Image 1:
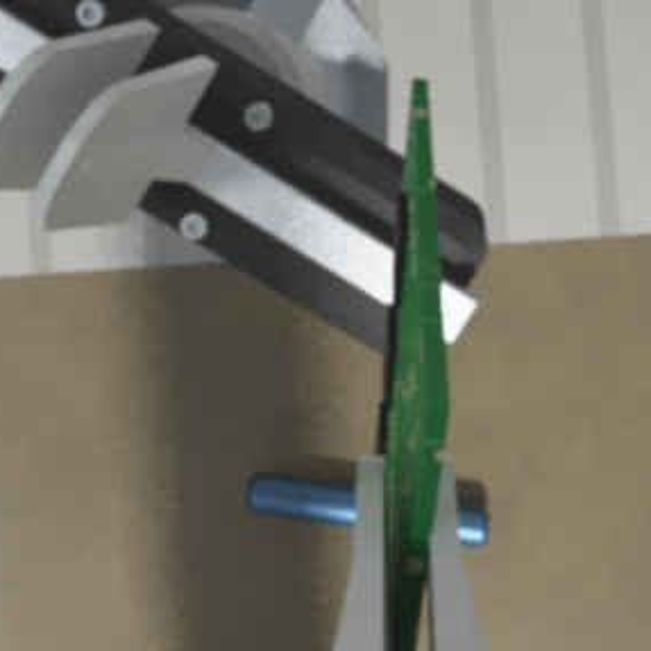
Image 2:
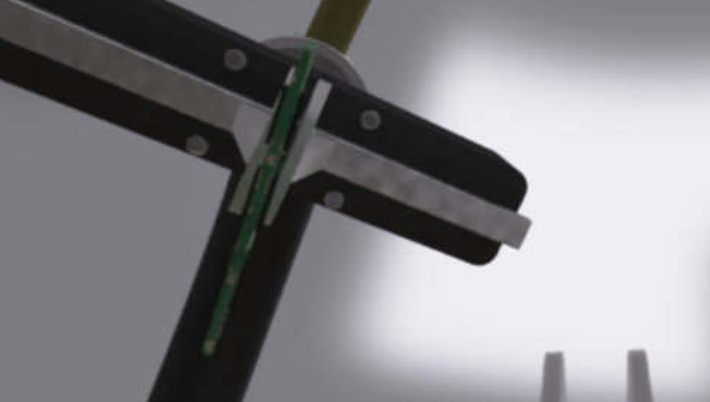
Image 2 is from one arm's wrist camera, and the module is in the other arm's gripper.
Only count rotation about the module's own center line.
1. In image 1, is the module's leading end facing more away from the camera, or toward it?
away
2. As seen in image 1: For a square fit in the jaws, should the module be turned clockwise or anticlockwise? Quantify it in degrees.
anticlockwise, 5°
